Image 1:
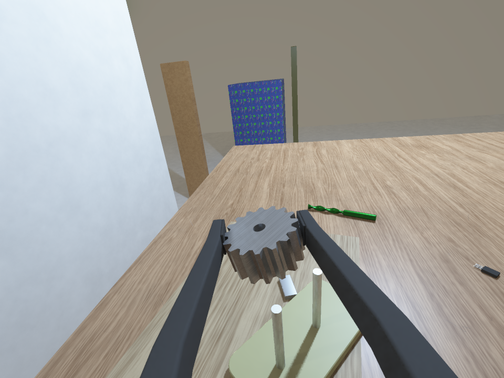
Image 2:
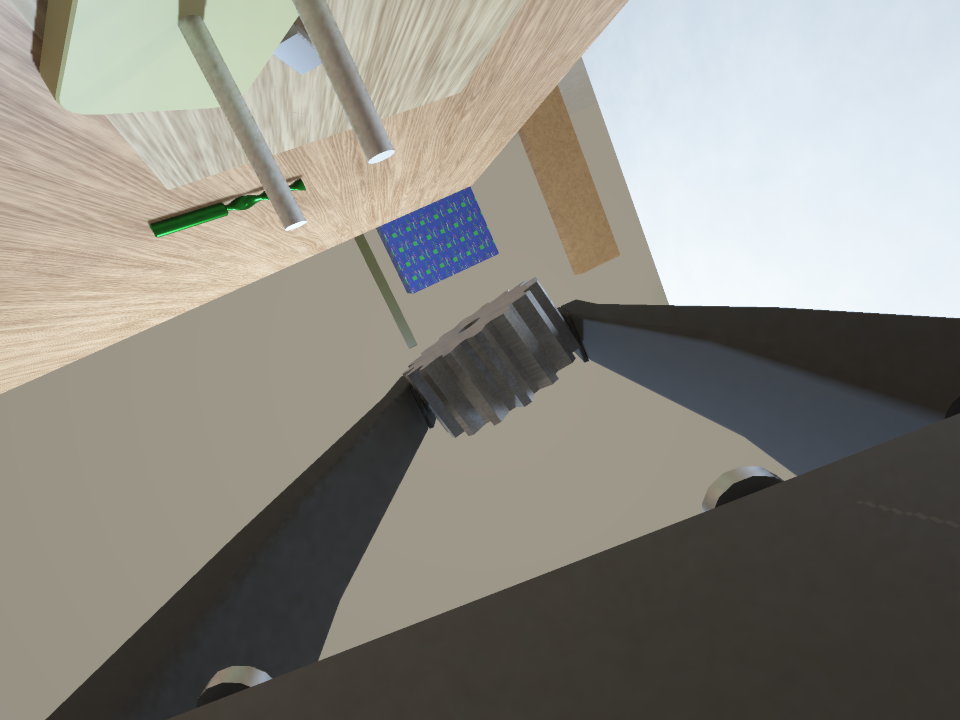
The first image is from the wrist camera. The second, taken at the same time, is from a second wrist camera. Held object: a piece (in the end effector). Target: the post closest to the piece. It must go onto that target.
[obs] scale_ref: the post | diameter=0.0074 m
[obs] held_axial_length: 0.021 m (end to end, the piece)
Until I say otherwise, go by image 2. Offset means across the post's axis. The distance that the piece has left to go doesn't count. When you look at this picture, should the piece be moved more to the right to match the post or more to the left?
left

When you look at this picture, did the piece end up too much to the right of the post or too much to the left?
right

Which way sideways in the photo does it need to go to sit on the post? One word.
left

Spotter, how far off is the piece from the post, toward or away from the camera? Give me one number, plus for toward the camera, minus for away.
+1 mm

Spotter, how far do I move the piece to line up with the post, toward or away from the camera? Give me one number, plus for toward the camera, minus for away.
-1 mm

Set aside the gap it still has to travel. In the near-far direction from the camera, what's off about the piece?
It's too near the camera.

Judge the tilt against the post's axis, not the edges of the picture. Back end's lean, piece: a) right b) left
a

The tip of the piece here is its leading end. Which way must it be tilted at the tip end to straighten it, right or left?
right

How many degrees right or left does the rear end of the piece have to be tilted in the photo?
11° left.
